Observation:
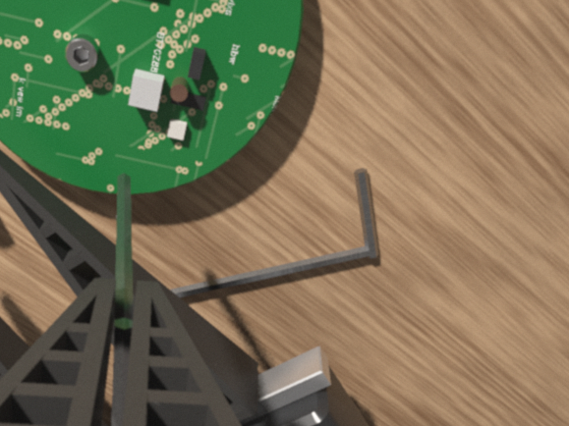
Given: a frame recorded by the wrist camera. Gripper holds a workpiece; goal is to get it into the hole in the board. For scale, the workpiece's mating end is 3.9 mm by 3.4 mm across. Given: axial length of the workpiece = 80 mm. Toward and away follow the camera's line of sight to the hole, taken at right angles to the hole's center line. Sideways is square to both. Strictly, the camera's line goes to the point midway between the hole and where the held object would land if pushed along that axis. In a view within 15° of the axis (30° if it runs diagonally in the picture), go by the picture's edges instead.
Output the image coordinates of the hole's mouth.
(80, 55)
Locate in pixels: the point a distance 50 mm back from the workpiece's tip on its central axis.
(123, 262)
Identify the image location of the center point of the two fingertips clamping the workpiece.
(125, 296)
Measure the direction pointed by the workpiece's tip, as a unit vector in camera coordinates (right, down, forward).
[-0.06, -0.56, 0.83]
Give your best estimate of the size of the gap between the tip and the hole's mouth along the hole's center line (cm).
1.47 cm
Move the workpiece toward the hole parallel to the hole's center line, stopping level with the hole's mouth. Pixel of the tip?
(129, 159)
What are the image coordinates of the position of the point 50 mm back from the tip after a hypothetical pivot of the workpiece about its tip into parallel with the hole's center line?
(98, 271)
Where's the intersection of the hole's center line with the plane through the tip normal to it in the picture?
(71, 70)
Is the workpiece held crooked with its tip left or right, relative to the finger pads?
left
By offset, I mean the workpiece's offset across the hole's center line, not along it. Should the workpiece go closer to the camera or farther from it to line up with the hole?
Closer
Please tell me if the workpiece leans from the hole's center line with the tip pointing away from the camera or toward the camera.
away
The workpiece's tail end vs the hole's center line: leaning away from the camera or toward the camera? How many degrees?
toward, 5 degrees
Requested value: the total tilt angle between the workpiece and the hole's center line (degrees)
7 degrees
